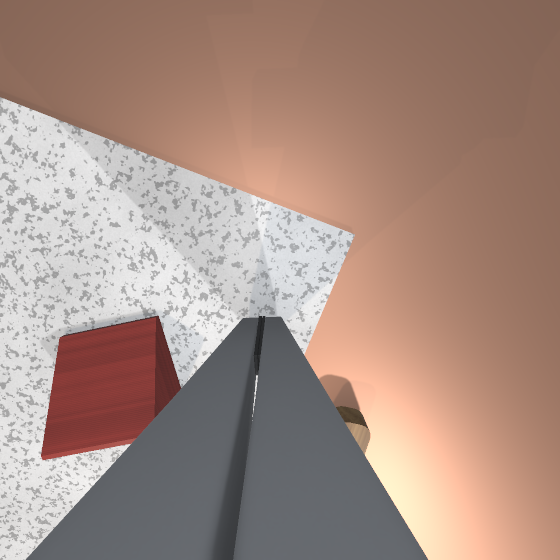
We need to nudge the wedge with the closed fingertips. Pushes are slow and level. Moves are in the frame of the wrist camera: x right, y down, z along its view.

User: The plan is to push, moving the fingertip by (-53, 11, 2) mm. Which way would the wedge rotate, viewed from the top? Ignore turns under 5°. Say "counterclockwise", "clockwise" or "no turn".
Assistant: counterclockwise

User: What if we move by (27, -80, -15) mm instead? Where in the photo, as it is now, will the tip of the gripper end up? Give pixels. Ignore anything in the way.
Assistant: (326, 133)
